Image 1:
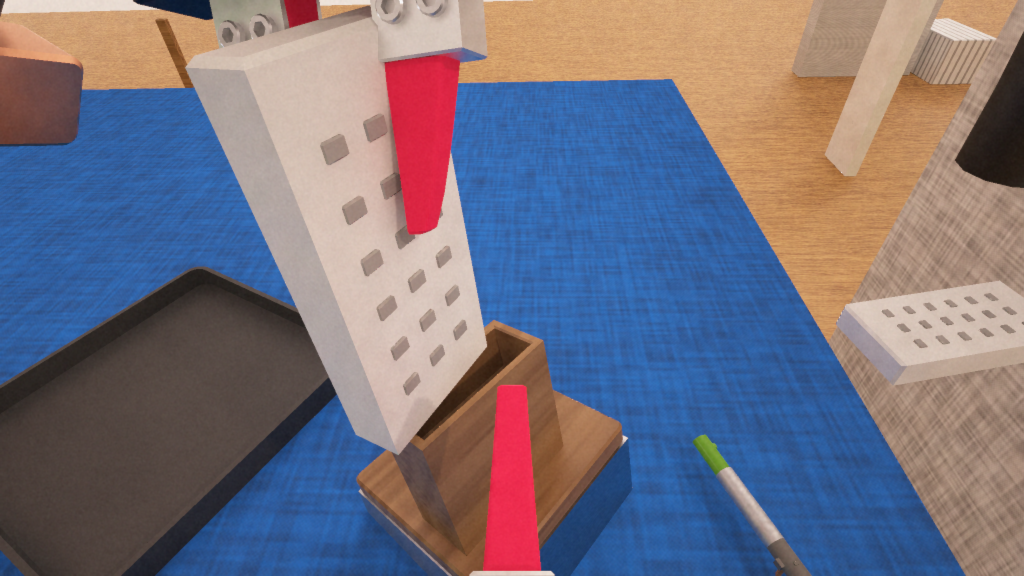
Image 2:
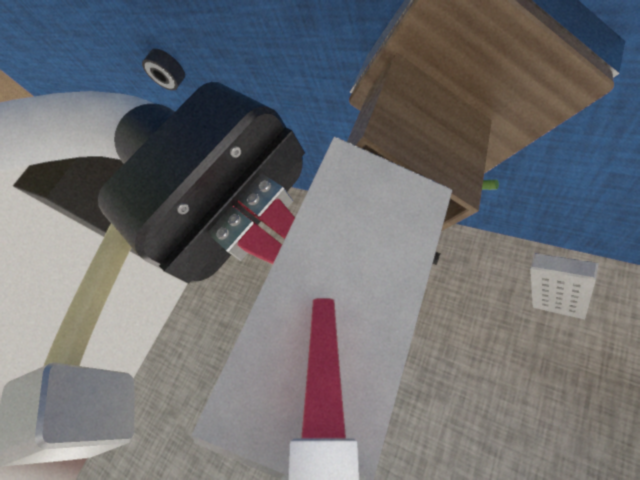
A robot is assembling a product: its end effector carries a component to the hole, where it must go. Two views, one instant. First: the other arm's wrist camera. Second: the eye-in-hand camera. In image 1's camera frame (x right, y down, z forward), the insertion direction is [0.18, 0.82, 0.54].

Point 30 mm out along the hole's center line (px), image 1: [436, 292]

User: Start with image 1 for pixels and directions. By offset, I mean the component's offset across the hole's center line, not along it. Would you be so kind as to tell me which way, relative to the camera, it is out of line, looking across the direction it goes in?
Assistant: Toward the camera

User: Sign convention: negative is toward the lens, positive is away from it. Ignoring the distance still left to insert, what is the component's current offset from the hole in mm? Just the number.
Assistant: -1.5

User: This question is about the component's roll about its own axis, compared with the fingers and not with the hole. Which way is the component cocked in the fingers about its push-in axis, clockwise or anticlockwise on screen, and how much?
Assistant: clockwise, 13°

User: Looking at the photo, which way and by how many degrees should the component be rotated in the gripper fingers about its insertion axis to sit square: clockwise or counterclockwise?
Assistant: counterclockwise, 13°
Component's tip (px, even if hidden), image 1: [427, 390]
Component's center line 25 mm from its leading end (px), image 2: [364, 232]
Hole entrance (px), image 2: [404, 190]
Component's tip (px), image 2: [386, 172]

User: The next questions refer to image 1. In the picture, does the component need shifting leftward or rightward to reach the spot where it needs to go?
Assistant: It needs shifting rightward.

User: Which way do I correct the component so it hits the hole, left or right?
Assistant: right
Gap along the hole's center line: 1.0 mm
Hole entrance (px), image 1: [462, 376]
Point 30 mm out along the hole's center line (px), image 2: [384, 258]

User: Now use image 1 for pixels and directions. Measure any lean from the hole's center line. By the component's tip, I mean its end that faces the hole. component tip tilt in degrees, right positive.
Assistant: -3

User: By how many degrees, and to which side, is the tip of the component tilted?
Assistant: 3° to the left
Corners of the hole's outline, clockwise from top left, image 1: [387, 413], [494, 326], [530, 342], [423, 438]
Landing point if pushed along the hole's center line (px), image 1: [428, 392]
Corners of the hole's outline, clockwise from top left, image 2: [365, 145], [467, 210], [437, 227], [343, 170]

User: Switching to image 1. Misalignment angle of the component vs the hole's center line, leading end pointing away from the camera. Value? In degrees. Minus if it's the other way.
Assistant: 5
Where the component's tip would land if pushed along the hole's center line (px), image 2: [387, 170]

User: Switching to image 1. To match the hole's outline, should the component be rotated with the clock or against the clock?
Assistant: with

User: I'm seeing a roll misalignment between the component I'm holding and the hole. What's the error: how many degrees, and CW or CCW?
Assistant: 12° CCW
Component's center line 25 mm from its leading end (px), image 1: [407, 324]

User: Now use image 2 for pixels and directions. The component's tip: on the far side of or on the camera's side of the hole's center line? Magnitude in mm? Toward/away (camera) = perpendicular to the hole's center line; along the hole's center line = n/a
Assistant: 7.7 mm to the camera's side

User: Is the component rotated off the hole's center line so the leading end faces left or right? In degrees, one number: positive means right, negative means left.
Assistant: 2

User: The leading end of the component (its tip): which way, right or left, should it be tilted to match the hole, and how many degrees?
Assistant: Left, 2°

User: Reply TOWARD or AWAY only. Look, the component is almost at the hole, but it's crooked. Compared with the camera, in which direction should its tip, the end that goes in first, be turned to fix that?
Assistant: AWAY

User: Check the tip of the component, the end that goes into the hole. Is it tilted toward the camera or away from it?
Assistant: Toward the camera
